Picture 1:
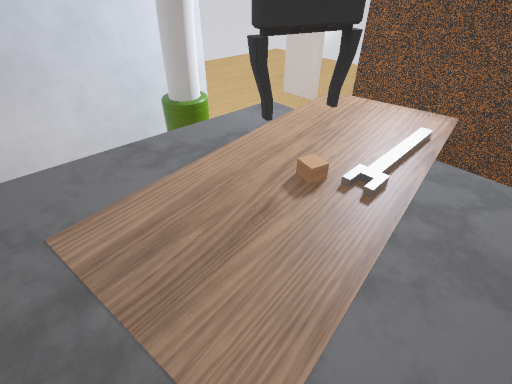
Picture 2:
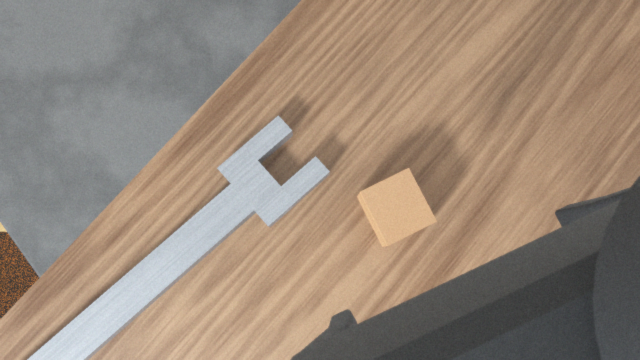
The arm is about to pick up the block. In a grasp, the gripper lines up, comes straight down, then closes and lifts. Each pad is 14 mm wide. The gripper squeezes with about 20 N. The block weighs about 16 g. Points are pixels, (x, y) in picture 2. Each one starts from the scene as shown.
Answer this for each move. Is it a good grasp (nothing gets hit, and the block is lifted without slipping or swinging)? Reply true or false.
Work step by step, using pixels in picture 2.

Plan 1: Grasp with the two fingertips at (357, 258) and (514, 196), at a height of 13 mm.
Way in: clear.
The fingers overlap it by 9 mm from their tips.
They meet a corner or a slope.
That's too steep for friction to hold.
Answer: false

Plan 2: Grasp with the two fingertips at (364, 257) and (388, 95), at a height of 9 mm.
Way in: clear.
The fingers overlap it by 14 mm from their tips.
They meet a corner or a slope.
That's too steep for friction to hold.
Answer: false

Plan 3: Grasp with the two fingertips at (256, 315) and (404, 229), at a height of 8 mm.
Way in: a finger hits the block at (412, 233).
Answer: false

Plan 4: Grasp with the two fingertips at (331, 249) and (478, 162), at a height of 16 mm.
Way in: clear.
The fingers overlap it by 6 mm from their tips.
Width at the pads: 26 mm
Once gripped, the pads press on it head-on.
Weight: about 16 g
Center of mass: (395, 208), 2 mm horizontally from the middle of where it's gripped
The pads can hold that.
Answer: true

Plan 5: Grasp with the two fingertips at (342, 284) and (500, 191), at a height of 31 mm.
Way in: clear.
Between the pads: nothing. They close 9 mm short of it.
Answer: false

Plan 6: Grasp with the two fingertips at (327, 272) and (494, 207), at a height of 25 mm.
Way in: clear.
Between the pads: nothing. They close 2 mm short of it.
Answer: false
